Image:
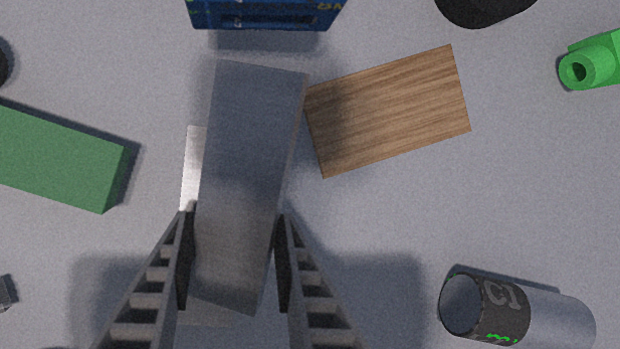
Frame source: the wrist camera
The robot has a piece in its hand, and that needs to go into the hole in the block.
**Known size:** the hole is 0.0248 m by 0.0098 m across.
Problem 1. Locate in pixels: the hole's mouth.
(266, 21)
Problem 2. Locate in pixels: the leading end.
(263, 66)
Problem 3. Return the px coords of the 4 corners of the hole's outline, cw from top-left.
(220, 14), (314, 15), (308, 28), (221, 26)
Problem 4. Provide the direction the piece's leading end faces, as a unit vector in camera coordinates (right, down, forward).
[0.15, -0.93, -0.32]
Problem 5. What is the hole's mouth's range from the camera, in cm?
12.5 cm
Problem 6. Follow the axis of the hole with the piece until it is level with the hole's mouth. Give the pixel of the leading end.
(265, 22)
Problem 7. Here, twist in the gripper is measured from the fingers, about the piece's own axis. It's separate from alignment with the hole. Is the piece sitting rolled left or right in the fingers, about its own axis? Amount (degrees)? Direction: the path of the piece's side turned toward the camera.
18 deg left
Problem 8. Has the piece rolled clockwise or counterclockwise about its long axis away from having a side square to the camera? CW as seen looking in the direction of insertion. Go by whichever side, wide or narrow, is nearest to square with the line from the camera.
Counterclockwise
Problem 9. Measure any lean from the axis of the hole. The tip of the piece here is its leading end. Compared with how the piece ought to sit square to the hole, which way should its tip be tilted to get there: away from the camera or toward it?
Away from the camera
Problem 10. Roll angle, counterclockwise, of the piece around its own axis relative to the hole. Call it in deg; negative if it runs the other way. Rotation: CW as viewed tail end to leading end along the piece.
+17
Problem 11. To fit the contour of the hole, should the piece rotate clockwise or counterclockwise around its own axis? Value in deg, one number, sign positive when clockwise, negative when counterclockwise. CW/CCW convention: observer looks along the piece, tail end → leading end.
+17
